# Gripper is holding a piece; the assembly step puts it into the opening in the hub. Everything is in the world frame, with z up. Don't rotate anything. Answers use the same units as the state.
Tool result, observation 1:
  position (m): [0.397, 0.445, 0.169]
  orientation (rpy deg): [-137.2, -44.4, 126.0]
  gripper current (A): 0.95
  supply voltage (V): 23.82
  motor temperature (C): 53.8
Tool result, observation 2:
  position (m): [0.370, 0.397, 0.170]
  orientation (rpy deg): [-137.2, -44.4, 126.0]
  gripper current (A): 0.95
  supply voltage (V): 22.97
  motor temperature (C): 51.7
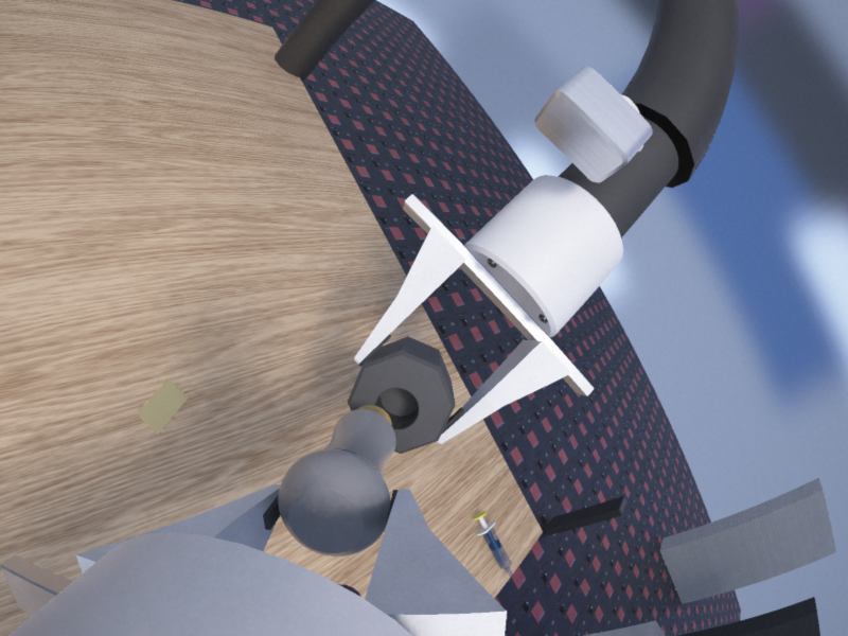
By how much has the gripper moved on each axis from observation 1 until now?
[-0.027, -0.048, 0.001]

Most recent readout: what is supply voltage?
22.97 V
